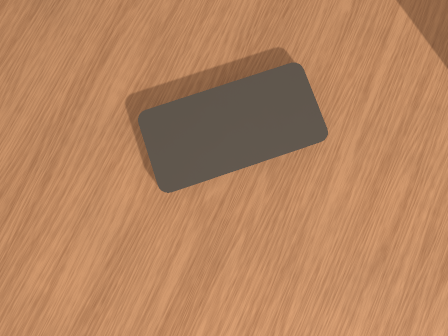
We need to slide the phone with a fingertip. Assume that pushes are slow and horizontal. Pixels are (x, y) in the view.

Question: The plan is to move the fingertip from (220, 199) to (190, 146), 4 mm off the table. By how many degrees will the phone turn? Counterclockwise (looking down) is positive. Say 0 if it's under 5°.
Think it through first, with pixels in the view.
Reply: In the view, it goes mostly up.
The center of mass is at (232, 126).
The push's line passes left of the center of mass.
Pushing up, left of the center of mass, turns it clockwise.
Answer: -23
